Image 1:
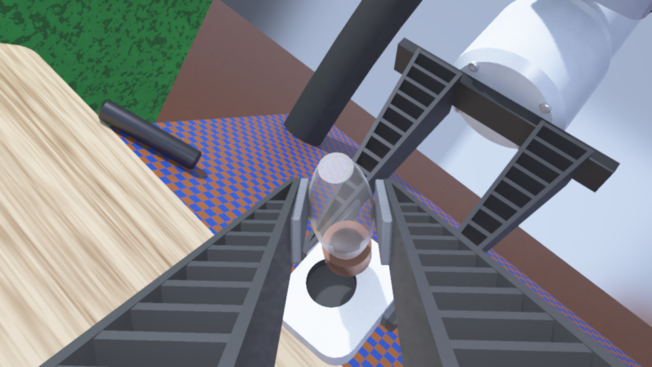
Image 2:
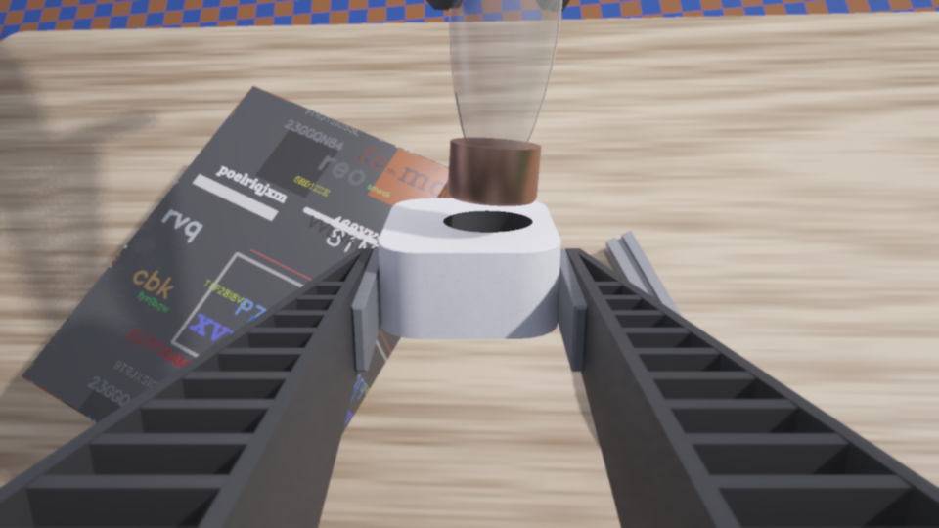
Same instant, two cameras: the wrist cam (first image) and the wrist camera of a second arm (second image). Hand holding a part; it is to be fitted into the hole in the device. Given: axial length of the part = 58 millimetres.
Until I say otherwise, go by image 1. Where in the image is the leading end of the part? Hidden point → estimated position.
(348, 254)
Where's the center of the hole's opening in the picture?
(331, 282)
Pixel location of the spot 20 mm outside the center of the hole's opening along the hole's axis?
(330, 263)
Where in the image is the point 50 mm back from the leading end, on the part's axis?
(338, 184)
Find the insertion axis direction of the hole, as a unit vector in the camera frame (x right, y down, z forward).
[0.02, 0.47, 0.88]
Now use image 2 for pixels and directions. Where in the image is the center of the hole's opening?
(488, 220)
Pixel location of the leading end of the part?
(491, 197)
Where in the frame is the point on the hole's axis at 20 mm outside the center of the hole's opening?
(488, 118)
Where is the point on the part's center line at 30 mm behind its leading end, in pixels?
(504, 25)
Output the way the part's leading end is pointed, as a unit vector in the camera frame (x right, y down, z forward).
[-0.06, 0.96, 0.27]
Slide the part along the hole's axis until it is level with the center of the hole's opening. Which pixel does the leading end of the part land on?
(491, 233)
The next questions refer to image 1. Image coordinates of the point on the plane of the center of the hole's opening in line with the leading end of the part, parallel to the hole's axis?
(347, 261)
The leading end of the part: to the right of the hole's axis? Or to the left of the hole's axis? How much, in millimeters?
right, 5.7 mm
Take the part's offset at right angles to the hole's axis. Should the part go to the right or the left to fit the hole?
It should go to the left.
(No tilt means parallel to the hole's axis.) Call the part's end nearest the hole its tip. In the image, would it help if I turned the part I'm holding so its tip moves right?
No
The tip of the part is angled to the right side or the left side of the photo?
It is angled to the right side.
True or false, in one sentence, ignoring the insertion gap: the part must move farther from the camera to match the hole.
False, it must not move farther from the camera.
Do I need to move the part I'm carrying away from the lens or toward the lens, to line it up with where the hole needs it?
I need to move it toward the lens.
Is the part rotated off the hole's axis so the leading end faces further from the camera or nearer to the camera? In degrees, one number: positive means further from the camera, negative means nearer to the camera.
-1
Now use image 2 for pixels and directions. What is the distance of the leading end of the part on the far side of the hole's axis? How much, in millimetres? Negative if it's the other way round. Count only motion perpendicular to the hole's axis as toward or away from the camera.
-9.6
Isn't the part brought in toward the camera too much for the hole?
Yes
